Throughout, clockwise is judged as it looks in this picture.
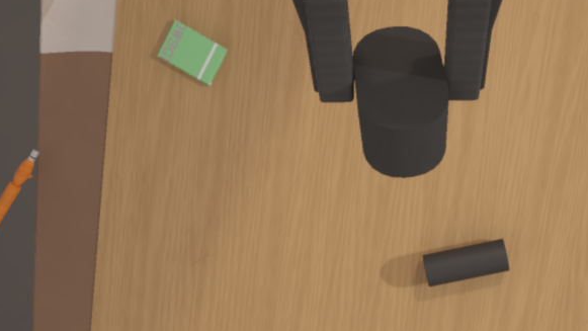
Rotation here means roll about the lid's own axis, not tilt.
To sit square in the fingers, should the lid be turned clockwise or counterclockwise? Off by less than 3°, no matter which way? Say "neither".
Clockwise
